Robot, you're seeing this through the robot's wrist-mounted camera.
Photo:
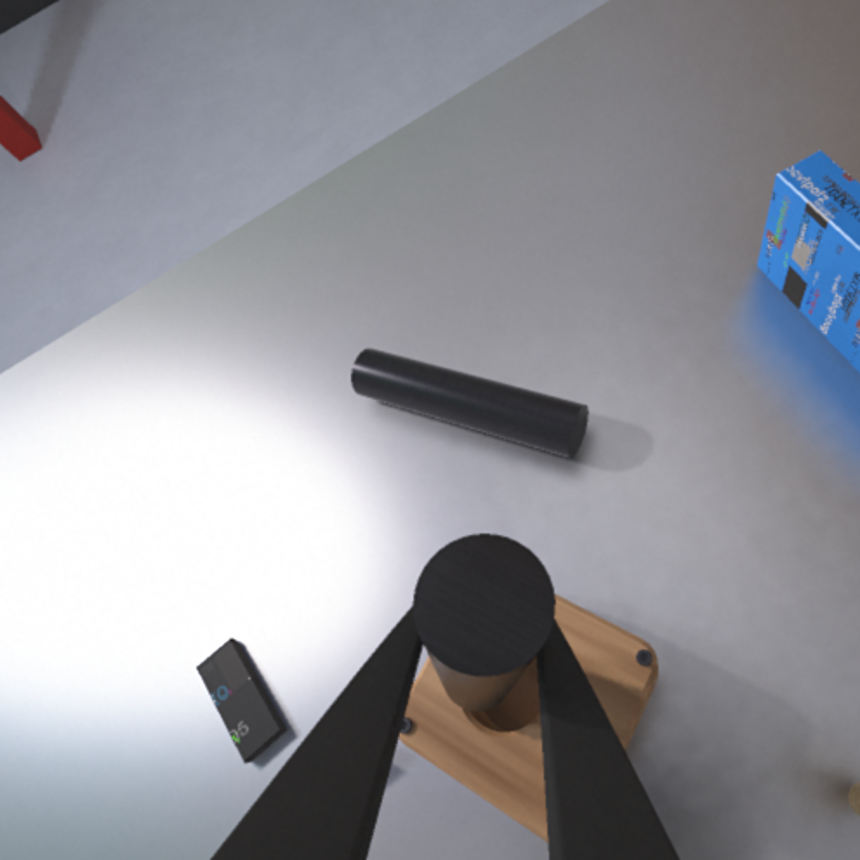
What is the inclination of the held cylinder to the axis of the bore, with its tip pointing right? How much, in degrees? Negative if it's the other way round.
-15.6
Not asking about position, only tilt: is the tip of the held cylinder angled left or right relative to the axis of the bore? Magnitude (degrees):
left, 15.6 deg
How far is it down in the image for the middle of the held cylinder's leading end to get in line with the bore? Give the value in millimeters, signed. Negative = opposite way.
+3.5
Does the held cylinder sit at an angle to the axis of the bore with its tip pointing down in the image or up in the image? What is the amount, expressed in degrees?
down, 0.9 deg
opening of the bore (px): (504, 684)
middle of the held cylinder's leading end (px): (477, 672)
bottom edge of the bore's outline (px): (503, 732)
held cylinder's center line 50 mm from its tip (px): (479, 652)
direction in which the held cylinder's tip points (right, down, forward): [-0.07, 0.42, 0.91]
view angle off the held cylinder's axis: 5.8 deg
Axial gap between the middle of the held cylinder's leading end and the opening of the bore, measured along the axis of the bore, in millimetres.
Hard to tell from nearly end-on: roughly 0 to 19 mm. A look from the side would settle it.
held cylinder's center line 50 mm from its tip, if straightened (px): (428, 655)
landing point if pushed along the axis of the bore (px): (482, 674)
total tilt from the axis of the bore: 15.6 deg
